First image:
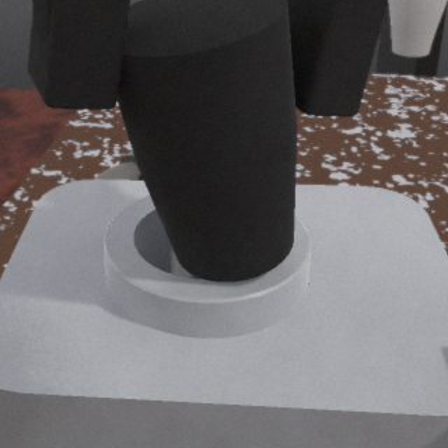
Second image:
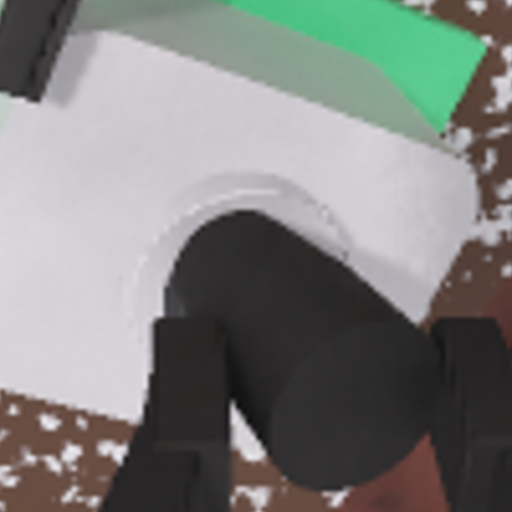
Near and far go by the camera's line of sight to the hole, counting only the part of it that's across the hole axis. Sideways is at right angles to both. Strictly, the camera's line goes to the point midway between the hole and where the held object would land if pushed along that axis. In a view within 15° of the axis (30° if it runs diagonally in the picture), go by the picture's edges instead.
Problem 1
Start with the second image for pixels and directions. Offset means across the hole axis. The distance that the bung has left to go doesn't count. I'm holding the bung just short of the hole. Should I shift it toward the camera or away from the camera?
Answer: I should shift it away from the camera.
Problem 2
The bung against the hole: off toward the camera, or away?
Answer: toward the camera
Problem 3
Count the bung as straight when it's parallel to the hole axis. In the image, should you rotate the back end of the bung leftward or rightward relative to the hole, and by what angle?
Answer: Leftward, 10°
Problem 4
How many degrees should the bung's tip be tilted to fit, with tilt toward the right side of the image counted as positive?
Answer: 10°
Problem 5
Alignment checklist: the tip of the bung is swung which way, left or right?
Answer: left
